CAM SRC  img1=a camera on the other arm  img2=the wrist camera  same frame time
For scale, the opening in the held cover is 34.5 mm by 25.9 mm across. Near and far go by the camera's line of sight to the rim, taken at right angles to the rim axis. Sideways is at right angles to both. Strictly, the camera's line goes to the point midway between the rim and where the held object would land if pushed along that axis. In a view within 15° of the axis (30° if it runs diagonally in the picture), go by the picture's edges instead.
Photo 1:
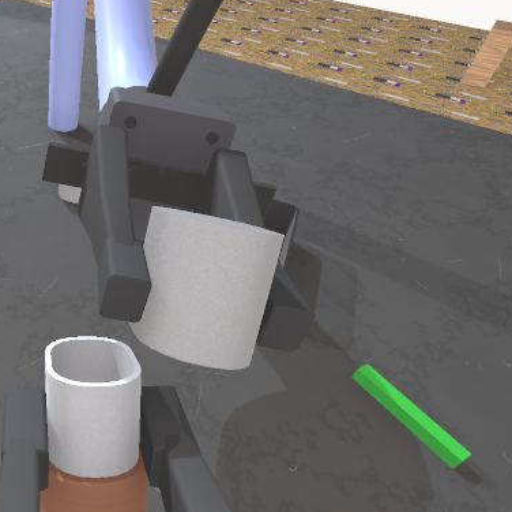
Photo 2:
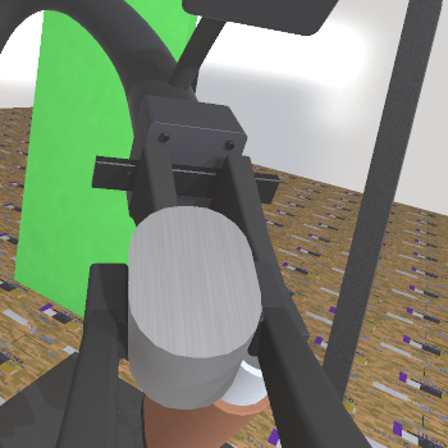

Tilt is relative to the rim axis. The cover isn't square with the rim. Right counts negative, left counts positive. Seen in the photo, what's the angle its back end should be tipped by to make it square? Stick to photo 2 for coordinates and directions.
-8°

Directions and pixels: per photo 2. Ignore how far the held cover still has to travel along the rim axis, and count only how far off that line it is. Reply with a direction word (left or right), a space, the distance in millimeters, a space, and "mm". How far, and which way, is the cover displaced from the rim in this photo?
left 16 mm

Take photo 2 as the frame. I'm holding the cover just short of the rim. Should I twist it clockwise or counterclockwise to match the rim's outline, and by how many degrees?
Counterclockwise, 2 degrees.

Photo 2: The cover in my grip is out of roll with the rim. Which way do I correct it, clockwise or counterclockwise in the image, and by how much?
Counterclockwise, by 2°.

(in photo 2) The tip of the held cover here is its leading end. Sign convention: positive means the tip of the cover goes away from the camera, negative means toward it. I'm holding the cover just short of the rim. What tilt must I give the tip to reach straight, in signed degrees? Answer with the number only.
-8

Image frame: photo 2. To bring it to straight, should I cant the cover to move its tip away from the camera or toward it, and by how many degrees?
Tip toward the camera, 8°

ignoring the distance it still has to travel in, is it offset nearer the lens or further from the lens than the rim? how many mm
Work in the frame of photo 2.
nearer the lens, 22 mm
